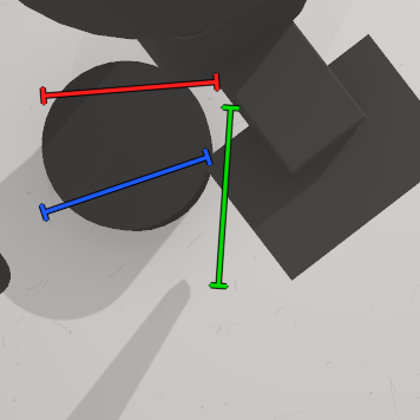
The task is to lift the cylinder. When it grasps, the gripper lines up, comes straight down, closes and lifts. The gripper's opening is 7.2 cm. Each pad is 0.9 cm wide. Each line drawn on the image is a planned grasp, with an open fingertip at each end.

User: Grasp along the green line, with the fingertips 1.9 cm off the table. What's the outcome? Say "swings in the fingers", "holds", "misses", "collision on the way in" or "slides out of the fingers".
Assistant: misses
